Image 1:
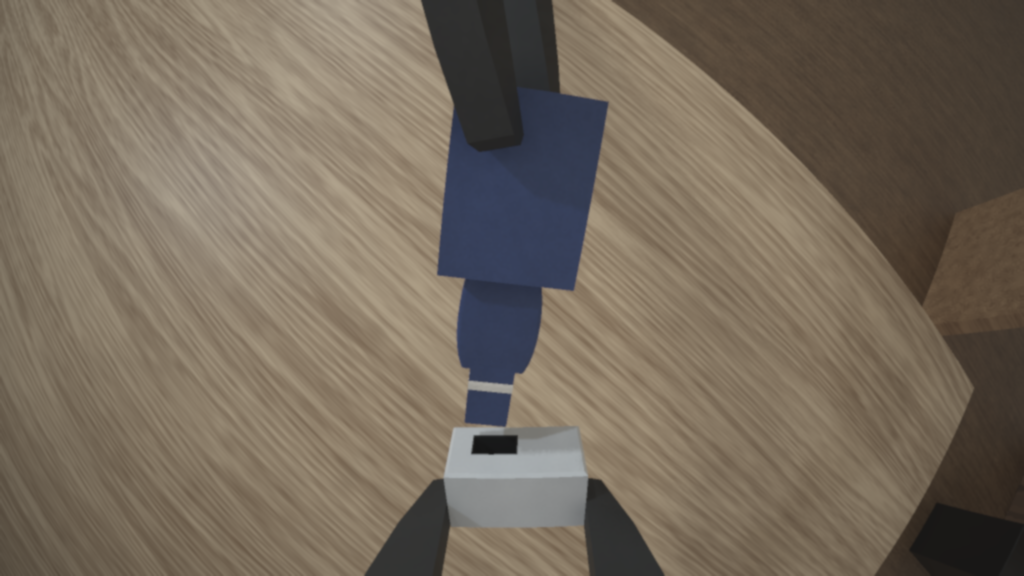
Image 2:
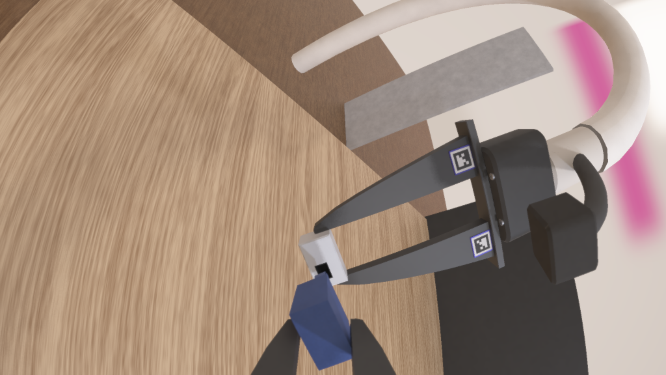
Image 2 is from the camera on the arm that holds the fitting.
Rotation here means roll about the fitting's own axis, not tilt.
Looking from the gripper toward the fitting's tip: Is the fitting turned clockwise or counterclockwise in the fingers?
Counterclockwise
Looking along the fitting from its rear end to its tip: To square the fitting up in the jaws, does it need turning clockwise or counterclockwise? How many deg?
Clockwise, 23 deg
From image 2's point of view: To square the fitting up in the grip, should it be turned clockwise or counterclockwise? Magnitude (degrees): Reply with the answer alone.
Clockwise, 23 deg
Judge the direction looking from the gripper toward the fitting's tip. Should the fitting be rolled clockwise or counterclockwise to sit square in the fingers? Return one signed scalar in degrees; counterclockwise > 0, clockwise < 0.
-23
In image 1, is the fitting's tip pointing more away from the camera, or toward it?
Away
